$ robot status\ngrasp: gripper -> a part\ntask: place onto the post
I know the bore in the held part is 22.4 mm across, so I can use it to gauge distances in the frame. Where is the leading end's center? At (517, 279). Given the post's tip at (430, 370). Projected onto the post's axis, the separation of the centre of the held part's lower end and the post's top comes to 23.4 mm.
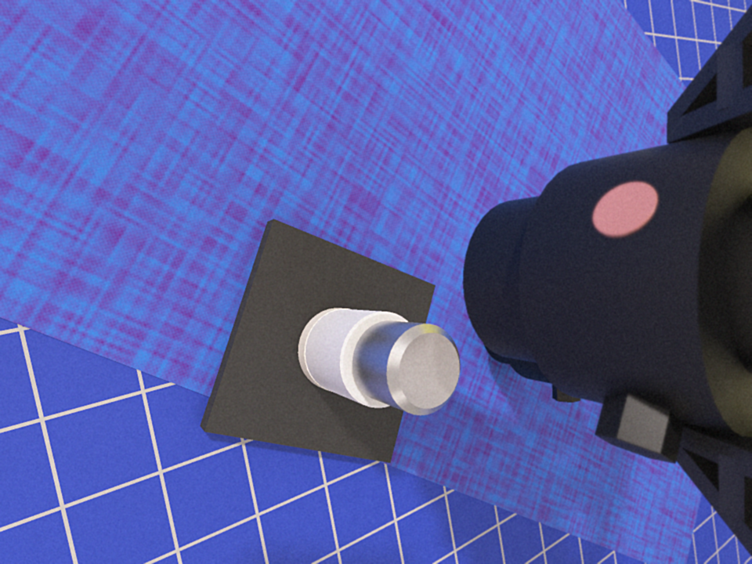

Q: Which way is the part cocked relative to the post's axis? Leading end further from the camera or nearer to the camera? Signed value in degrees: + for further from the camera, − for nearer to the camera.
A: -5
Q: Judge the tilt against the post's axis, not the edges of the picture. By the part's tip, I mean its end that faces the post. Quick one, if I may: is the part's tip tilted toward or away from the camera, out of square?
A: Toward
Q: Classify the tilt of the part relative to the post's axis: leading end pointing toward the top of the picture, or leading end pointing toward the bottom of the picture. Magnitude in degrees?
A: 1° up
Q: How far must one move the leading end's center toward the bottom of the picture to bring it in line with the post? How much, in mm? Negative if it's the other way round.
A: +22
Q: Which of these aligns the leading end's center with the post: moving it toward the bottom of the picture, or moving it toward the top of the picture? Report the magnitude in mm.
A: 22 mm down
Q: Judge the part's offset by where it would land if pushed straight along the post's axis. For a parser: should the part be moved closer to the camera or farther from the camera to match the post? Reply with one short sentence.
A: It should be moved closer to the camera.
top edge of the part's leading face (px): (524, 202)
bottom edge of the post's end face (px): (427, 408)
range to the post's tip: 11.7 cm
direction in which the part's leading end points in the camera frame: [-0.58, -0.02, 0.81]
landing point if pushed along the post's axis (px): (444, 281)
